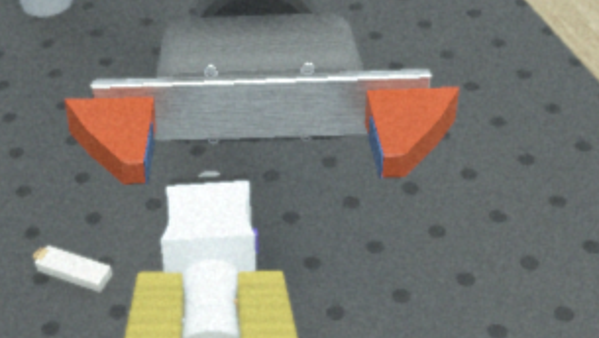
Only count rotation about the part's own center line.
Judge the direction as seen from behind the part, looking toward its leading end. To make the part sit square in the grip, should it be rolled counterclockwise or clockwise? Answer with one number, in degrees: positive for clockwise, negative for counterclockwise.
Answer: 3
